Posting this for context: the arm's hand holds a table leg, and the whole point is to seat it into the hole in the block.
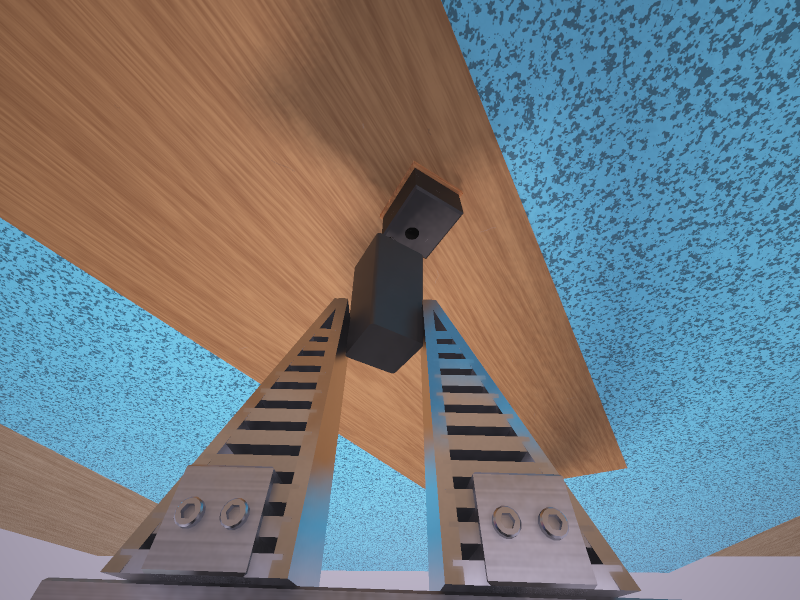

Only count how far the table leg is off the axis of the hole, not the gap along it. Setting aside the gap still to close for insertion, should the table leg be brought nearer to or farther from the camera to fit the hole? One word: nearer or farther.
farther

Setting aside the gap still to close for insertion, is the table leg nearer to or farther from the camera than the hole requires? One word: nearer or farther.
nearer

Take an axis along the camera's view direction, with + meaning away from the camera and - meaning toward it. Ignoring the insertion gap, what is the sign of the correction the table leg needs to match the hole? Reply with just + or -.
+

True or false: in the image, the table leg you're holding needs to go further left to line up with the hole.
False

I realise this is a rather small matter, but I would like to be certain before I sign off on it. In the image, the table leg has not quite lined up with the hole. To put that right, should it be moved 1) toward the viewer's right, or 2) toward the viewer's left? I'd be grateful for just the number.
1
